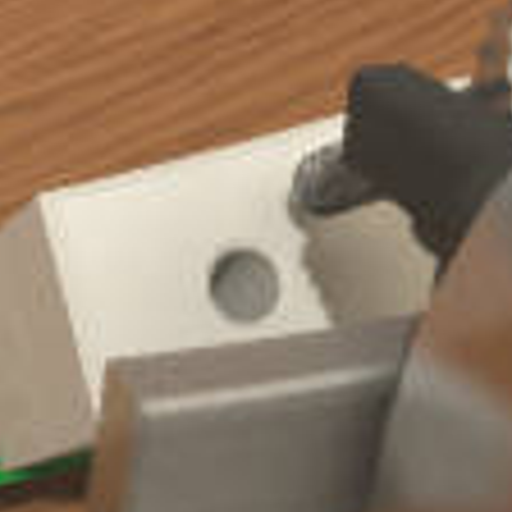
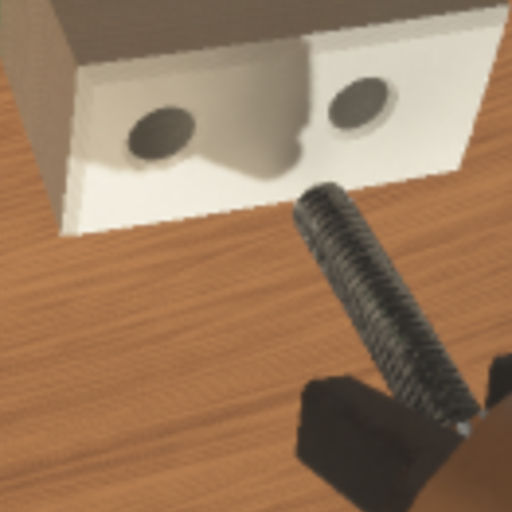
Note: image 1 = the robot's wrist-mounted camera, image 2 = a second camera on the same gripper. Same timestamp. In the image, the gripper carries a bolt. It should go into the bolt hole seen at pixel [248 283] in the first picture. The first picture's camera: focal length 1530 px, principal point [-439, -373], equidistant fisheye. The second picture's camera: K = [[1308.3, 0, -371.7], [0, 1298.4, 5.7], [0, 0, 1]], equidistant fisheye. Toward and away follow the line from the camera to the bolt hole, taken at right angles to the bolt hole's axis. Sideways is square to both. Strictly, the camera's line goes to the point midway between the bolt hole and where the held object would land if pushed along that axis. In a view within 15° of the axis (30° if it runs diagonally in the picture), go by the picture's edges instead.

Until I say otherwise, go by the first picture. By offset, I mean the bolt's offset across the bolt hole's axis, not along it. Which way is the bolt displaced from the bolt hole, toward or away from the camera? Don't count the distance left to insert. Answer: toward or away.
away
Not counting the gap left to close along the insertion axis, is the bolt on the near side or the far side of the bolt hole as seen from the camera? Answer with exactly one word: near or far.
far
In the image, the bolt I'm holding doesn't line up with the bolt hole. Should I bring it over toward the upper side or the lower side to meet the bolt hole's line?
lower
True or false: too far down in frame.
False
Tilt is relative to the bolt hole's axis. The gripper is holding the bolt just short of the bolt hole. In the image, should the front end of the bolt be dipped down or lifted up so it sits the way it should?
down
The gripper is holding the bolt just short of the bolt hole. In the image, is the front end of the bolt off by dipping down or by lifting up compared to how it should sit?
up
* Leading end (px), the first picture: [321, 184]
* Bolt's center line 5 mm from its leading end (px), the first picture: [342, 176]
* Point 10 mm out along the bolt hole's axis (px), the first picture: [285, 262]
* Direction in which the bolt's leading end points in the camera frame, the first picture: [-0.03, 0.48, 0.88]
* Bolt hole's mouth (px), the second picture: [361, 108]
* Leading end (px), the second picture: [318, 204]
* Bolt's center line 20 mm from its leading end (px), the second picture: [382, 309]
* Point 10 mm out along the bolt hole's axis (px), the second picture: [393, 161]
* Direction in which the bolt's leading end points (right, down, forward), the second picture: [0.03, -0.48, 0.88]
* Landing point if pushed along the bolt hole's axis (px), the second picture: [295, 161]
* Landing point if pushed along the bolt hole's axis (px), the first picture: [291, 204]
